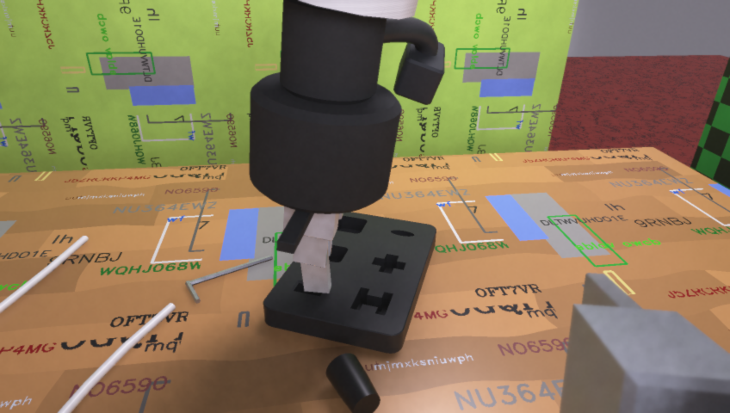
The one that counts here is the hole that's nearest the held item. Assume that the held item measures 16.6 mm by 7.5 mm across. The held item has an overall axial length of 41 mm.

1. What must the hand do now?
Tilt the held item's upper end 3.4° right and 6.3° to the far side, pivoting on its bottom. Twist it 7.5° clockwise, as seen from its upper end. Move the held item 6.2 mm left and 2.2 mm to the far side. Then push it straight in.
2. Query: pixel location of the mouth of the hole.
(308, 287)
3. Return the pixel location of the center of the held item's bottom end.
(318, 288)
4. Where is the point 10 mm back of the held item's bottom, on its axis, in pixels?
(316, 277)
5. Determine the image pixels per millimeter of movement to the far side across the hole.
0.9
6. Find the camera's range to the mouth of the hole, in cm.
33.5 cm
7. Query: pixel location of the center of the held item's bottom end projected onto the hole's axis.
(308, 286)
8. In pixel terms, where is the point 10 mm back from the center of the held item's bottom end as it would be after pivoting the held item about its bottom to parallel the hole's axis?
(317, 276)
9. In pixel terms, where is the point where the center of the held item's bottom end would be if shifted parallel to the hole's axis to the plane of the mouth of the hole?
(318, 289)
